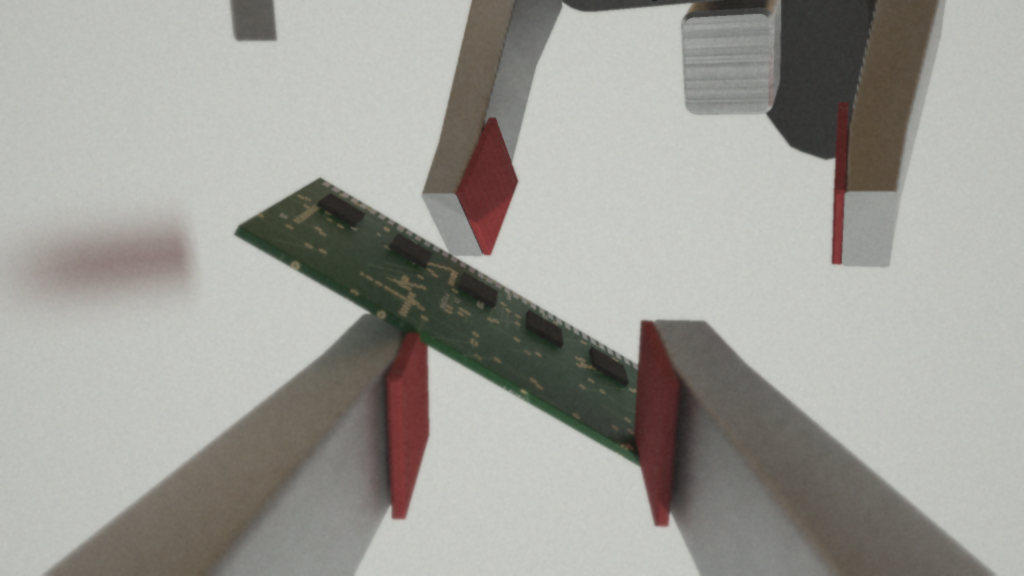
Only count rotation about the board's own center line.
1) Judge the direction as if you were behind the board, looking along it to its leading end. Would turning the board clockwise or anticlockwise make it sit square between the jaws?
anticlockwise
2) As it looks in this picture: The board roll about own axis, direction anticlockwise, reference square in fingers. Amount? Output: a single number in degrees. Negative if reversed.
-31
